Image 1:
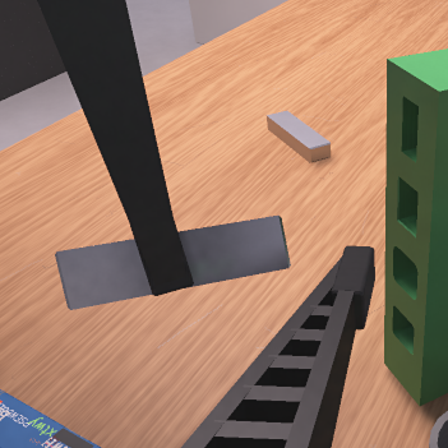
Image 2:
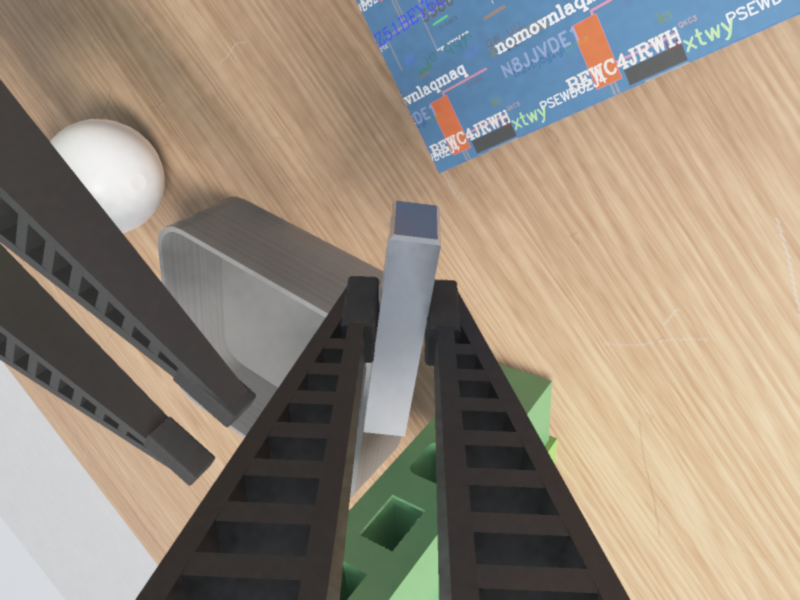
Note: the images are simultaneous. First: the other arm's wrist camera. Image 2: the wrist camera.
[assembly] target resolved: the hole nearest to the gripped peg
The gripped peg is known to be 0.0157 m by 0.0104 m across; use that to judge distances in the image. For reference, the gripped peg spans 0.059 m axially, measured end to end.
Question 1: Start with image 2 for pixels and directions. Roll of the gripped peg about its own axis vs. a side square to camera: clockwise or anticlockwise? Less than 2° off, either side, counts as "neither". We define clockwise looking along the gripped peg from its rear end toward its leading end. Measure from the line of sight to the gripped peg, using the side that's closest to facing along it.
anticlockwise
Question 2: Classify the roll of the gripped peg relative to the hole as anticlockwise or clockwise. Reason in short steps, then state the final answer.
Across its leading end, its midline runs from (368, 411) to (402, 415)
Matched to the hole, that would run from (371, 405) to (399, 421)
So it's rolled about 33° anticlockwise
Final answer: anticlockwise
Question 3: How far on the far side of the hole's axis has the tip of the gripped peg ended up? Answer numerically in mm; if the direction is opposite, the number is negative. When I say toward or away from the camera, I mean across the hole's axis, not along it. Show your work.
Image 2: leading end at (385, 413), hole at (392, 522)
Image 1: leading end at (284, 241), hole at (407, 207)
Let g be the gap along the axis, d the offset away from image 2's camera, and s the offset to the right in image 2
s ≈ 1.2 mm
In image 2 it looks 27.1 mm out along the axis: 0.66 g + 0.75 d = 27.1
In image 1 it looks 38.0 mm out along the axis: 0.89 g - 0.02 d + 0.46 s = 38.0
Solving: g = 42.1 mm, d = -0.9 mm
Final answer: -0.9
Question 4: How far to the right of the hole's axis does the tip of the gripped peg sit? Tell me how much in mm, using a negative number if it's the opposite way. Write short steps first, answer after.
Leading end at (385, 413), hole at (392, 522)
Gap along the axis ≈ 42.3 mm
Pushed straight in, it lands at (396, 524)
Its miss has a component of 4.0 px to the right
Scale that way ≈ 3.4 px/mm
Offset = 4.0 / 3.4 = 1.2 mm
Final answer: 1.2
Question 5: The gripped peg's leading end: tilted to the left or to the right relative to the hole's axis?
left
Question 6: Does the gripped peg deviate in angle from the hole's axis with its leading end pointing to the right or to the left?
left
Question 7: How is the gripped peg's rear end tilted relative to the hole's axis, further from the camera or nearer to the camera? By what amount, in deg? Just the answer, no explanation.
nearer, 7°
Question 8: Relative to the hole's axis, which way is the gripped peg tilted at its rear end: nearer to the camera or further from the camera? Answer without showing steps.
nearer
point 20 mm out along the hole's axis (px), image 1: (353, 223)
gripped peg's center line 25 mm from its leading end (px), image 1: (196, 256)
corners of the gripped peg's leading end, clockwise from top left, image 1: (278, 217), (281, 217), (290, 265), (287, 263)
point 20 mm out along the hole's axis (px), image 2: (387, 473)
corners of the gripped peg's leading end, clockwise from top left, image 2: (370, 392), (402, 395), (401, 435), (366, 432)
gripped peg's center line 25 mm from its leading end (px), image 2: (396, 341)
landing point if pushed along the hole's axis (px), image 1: (404, 204)
